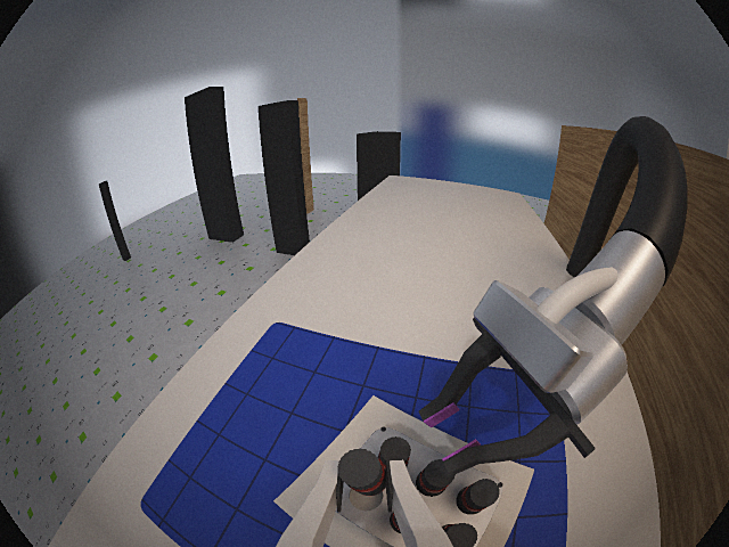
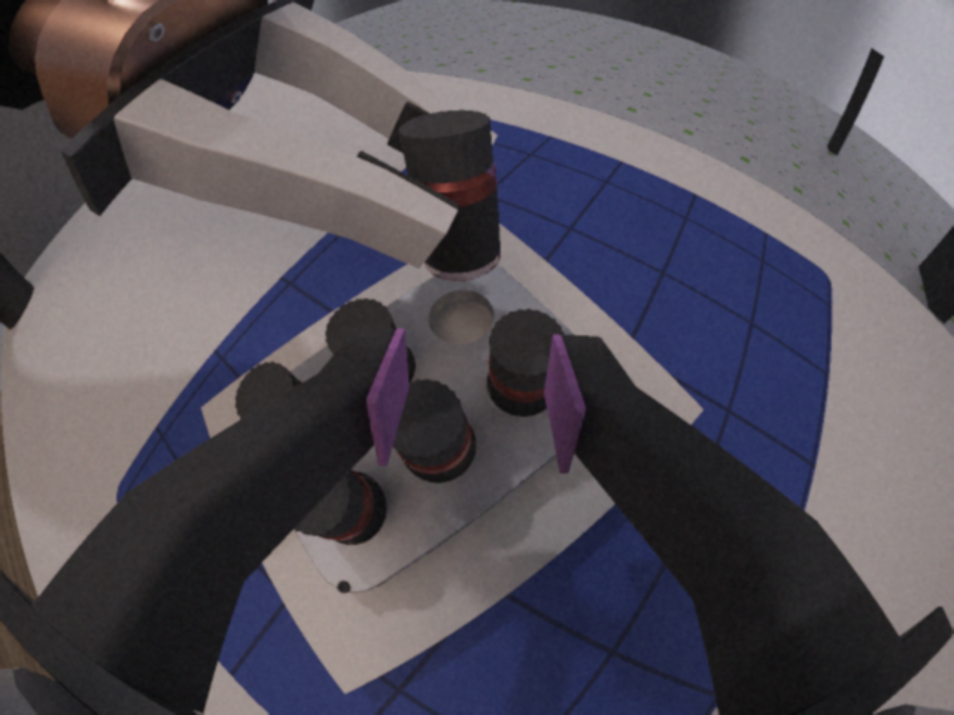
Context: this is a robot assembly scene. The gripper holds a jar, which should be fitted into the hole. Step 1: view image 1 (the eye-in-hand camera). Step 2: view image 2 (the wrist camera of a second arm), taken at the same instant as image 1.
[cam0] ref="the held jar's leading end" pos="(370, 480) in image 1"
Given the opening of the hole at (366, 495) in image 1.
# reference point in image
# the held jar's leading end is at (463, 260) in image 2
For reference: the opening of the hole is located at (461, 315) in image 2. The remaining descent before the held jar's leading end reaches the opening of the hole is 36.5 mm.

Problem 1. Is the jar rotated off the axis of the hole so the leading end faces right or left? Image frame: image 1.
Right
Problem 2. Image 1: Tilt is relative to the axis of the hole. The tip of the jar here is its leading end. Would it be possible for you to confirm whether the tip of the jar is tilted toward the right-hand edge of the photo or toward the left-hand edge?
It is tilted toward the right-hand edge.
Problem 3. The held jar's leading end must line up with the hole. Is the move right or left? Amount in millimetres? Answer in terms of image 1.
Left, 3 mm
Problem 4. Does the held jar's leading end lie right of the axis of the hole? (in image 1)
Yes
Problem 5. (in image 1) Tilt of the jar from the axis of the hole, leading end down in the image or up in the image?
Up
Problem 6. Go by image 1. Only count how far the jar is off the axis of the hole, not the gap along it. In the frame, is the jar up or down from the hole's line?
It's up from the line in the frame.
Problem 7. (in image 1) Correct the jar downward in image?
Yes
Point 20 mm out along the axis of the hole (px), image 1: (365, 491)
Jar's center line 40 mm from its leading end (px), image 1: (360, 469)
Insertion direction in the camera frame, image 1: [0.01, 0.84, 0.54]
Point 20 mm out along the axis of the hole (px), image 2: (455, 283)
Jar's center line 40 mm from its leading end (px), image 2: (446, 139)
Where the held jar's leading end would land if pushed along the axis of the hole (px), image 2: (471, 324)
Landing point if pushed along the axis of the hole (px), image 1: (369, 489)
